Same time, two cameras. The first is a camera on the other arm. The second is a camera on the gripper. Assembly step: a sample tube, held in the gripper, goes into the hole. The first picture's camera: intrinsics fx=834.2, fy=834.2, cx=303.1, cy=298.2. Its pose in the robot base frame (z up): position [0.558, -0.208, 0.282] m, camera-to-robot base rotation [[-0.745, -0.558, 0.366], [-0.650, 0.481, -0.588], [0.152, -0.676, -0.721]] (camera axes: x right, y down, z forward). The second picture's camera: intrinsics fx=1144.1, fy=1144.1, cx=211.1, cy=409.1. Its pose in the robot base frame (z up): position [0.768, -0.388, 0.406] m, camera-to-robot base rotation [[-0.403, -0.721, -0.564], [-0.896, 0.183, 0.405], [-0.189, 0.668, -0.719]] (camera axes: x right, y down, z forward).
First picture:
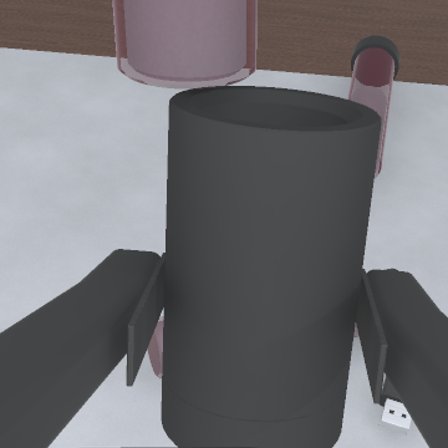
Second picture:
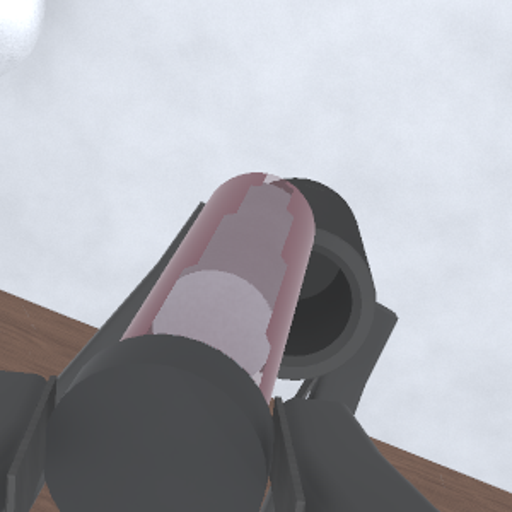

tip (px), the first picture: (187, 71)
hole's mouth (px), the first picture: (276, 106)
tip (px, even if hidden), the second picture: (258, 227)
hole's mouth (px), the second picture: (296, 305)
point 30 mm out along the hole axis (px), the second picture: (297, 346)
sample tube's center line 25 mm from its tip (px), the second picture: (243, 262)
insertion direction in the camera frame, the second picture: [0.06, -0.36, 0.93]
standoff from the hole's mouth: 0.003 m
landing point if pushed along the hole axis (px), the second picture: (258, 225)
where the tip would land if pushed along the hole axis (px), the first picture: (187, 85)

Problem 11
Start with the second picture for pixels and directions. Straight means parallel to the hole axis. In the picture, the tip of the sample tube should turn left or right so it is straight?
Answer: left

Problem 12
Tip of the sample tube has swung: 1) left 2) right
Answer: 2

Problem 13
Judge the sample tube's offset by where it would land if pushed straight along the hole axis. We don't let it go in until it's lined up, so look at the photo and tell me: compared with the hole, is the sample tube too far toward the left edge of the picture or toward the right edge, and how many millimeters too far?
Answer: Toward the left edge, 9 mm

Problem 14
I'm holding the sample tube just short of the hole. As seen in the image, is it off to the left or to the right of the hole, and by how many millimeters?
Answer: To the left, 9 mm

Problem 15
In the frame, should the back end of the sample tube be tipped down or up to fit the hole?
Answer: up

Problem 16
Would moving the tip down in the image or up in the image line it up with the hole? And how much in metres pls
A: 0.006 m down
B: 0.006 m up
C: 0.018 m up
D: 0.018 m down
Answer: D

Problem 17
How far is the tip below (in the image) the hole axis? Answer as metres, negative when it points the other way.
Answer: -0.018

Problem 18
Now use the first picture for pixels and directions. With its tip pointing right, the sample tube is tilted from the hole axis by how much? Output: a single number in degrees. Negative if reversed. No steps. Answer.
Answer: 3.3

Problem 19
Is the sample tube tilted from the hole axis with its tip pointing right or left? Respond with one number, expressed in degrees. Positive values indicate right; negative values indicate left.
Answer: 3.3
